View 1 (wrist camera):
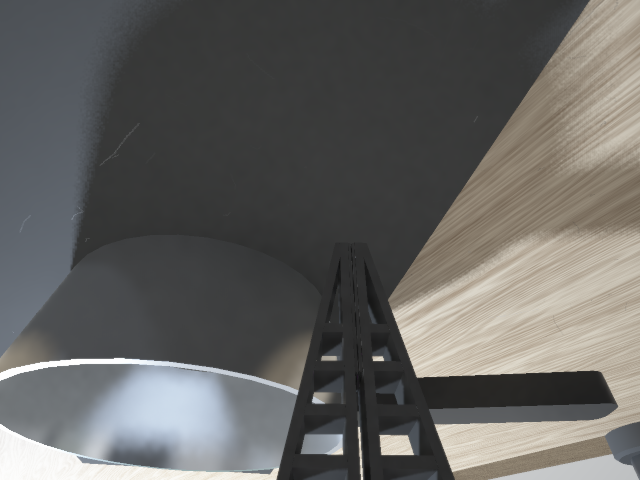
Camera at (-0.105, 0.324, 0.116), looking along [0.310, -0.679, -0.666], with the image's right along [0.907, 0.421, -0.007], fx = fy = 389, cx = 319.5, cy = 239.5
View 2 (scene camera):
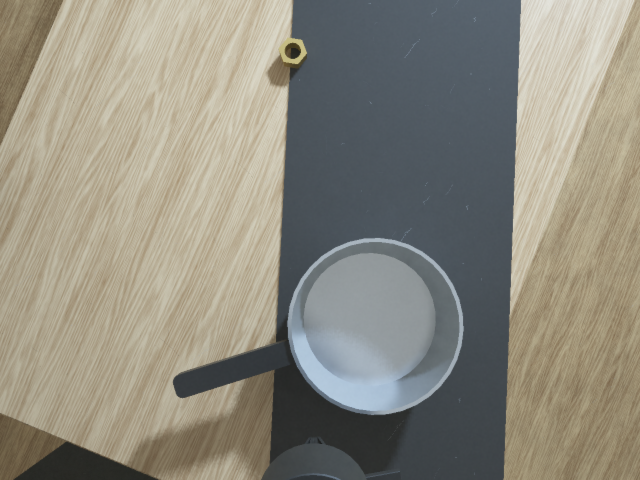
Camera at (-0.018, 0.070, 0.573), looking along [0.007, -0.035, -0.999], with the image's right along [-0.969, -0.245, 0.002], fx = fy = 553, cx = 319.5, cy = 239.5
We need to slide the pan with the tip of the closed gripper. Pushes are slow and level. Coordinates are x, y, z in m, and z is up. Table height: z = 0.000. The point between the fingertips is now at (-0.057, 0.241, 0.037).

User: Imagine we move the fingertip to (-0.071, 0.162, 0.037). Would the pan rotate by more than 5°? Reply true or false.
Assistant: false
